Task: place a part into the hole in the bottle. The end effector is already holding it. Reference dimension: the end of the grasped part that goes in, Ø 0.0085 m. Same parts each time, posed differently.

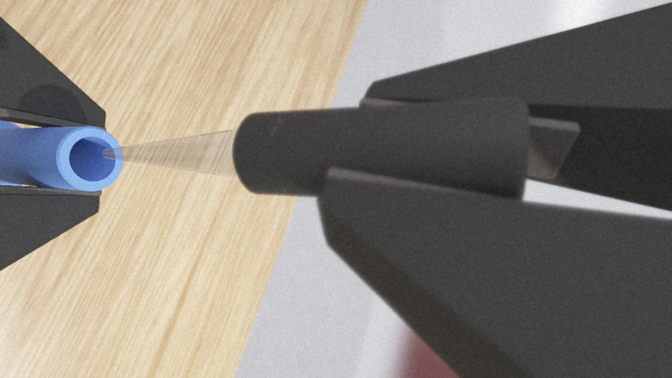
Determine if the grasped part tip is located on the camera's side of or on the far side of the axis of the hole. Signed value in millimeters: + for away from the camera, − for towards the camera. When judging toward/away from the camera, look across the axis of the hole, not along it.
-4.0
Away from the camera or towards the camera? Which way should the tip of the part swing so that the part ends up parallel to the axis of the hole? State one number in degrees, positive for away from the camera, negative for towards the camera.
+0.9
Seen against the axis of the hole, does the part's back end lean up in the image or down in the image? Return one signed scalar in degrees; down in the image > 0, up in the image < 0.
-1.0

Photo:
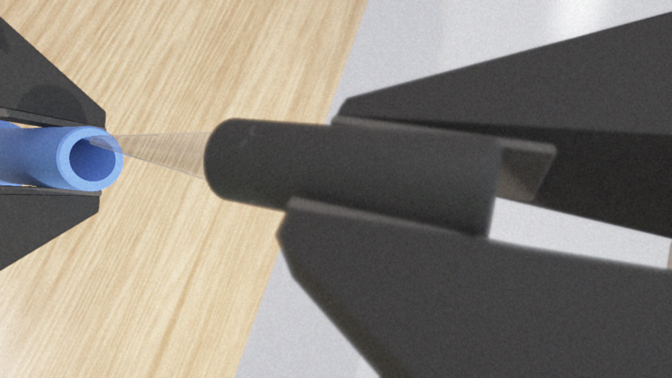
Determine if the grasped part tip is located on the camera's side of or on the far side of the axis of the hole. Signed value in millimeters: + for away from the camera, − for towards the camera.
-4.8
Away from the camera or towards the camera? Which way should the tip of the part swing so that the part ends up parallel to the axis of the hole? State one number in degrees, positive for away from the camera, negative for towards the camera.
-1.8
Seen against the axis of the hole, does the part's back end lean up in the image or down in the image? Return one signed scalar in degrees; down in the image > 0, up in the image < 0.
+4.8

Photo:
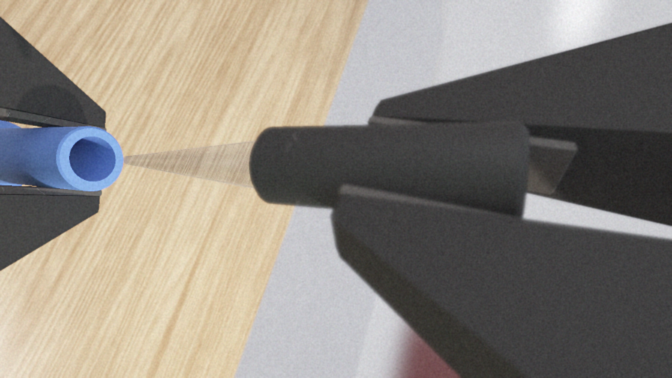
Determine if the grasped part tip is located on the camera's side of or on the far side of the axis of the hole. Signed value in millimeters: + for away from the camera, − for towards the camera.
0.0
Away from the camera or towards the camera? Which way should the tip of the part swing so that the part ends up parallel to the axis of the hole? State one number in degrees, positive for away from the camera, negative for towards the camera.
0.0
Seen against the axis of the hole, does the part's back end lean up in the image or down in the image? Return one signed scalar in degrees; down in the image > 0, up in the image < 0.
0.0
